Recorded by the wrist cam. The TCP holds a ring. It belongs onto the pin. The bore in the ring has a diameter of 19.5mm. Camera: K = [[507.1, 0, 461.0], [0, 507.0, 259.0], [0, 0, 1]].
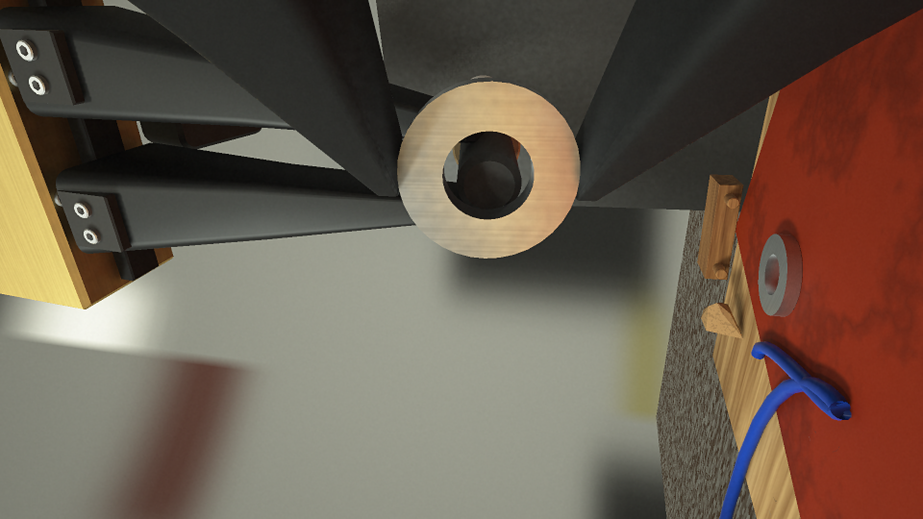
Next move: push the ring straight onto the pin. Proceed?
Not yet. Shift the ring 4 mm away from the camera. Then guide it straight on.

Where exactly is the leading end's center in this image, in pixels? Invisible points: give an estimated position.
[487, 168]

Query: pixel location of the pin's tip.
[489, 186]

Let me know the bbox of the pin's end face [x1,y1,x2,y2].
[463, 161, 514, 209]

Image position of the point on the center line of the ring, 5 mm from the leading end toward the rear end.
[488, 175]

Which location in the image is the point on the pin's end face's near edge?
[487, 161]

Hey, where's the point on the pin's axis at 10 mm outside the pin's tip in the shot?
[490, 201]

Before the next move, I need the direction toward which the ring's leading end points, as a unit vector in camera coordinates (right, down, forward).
[0.02, -0.46, 0.89]

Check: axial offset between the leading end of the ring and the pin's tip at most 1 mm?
yes

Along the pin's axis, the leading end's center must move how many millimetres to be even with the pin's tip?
0 mm

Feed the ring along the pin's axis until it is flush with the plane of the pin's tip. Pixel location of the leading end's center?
[487, 168]
